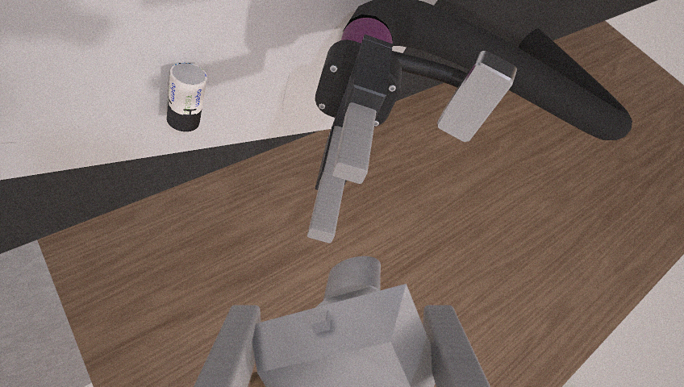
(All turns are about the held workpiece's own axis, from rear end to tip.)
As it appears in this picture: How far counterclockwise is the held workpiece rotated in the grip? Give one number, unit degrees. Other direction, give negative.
22
